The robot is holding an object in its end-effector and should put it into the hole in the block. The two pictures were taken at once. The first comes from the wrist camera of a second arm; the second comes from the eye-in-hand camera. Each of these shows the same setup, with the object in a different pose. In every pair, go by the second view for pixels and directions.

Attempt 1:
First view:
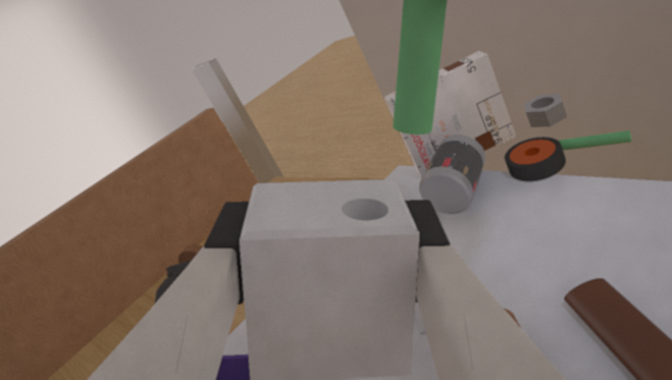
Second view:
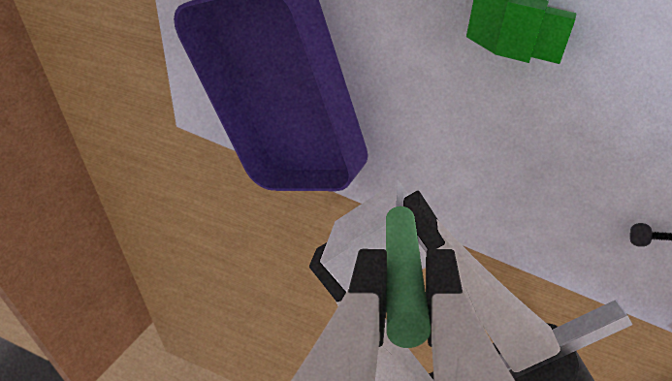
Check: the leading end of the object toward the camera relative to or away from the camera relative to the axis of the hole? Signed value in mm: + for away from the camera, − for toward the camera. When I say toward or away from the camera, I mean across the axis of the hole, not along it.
-21.3

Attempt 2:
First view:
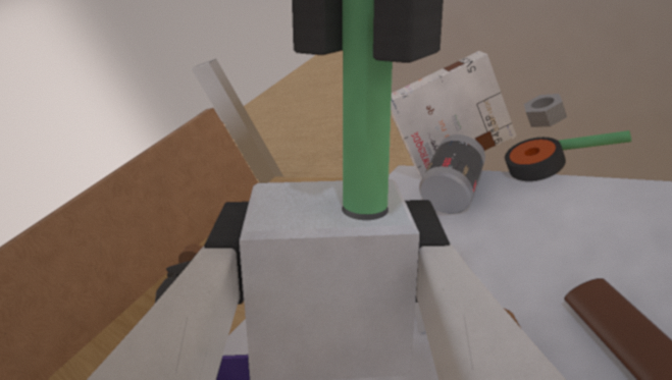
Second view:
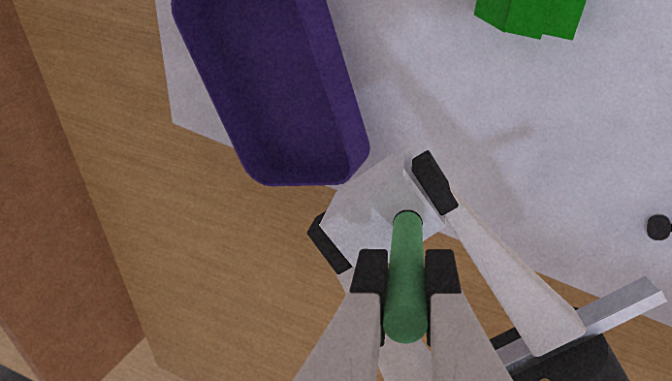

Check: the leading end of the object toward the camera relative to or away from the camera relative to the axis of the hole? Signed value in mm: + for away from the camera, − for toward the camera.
0.0

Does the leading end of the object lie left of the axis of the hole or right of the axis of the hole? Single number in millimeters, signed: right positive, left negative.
0.0

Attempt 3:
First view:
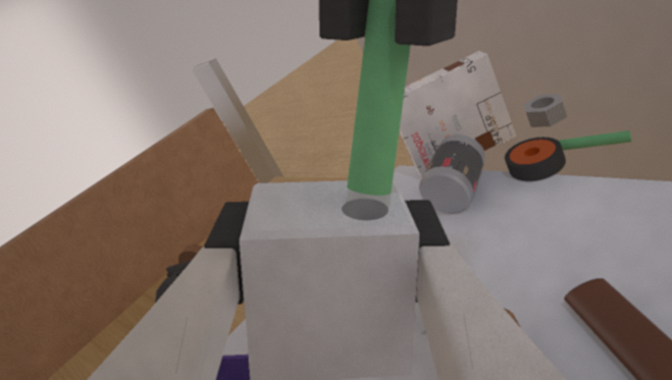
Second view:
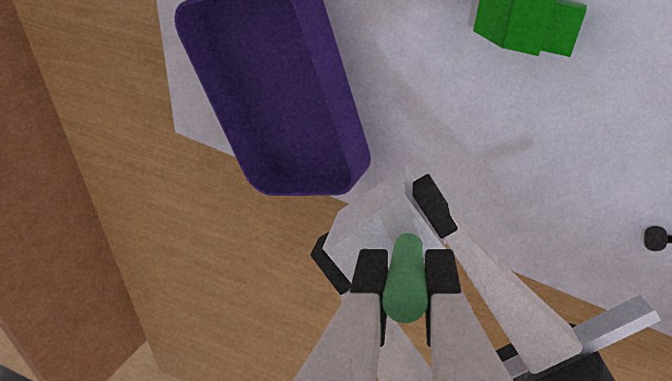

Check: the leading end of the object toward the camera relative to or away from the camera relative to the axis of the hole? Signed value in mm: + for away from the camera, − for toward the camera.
-1.6

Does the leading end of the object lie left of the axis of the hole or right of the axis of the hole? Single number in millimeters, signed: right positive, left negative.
-0.1

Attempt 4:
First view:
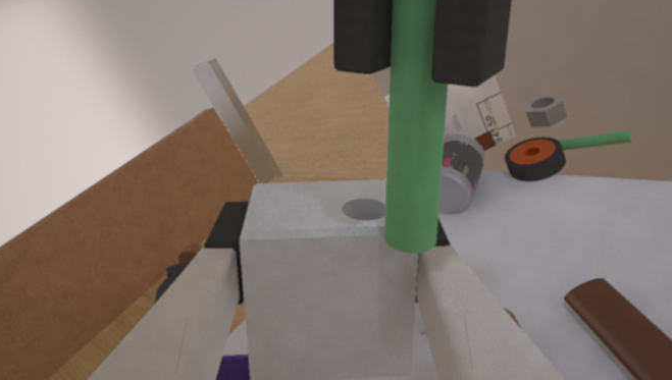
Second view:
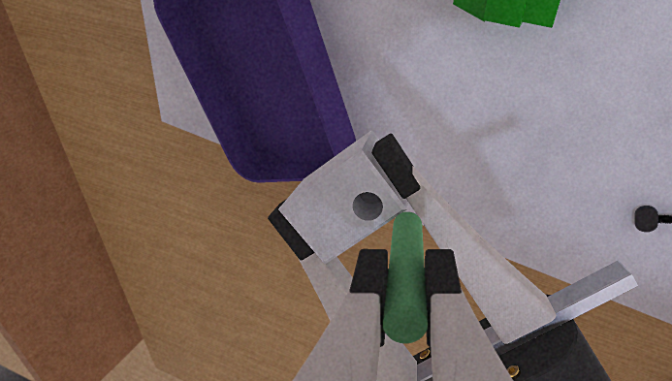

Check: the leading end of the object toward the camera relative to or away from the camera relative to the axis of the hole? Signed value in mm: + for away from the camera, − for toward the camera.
4.0

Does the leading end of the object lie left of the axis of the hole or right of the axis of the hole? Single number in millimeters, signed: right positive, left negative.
13.2

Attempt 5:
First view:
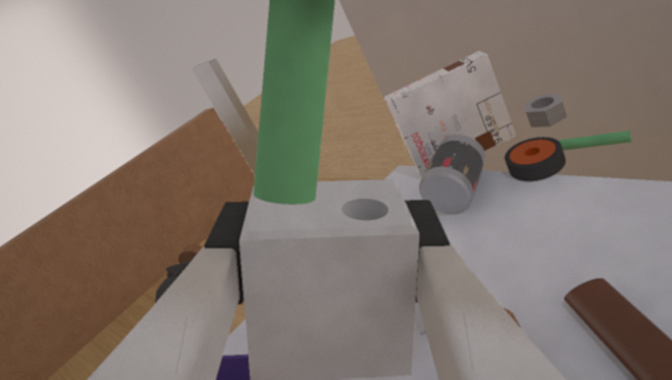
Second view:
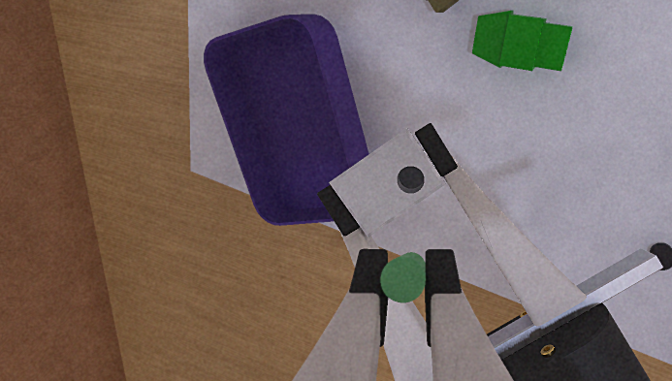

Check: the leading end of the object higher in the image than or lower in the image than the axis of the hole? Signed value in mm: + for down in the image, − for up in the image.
26.3

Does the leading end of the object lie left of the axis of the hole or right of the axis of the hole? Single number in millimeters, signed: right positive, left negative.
0.5

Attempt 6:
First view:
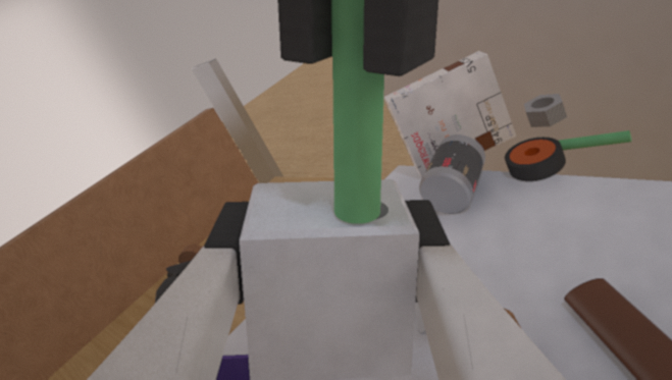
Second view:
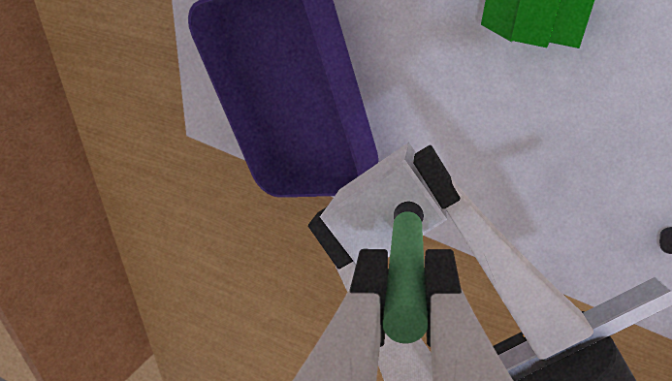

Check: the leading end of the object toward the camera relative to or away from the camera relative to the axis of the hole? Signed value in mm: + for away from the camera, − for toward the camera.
2.9
